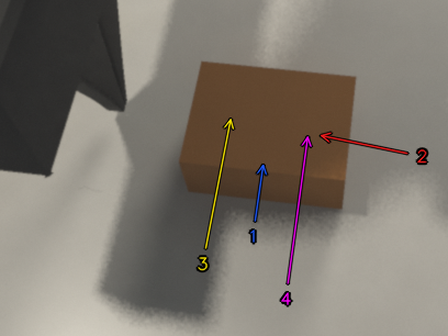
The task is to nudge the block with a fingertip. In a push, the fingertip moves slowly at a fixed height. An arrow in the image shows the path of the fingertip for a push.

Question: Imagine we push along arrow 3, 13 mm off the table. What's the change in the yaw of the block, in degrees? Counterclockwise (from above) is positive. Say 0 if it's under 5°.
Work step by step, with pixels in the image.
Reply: The push goes from [205, 248] to [230, 119].
In the image, it goes mostly up.
The center of mass is at [271, 134].
The push's line passes left of the center of mass.
Pushing up, left of the center of mass, turns it clockwise.
Answer: -42
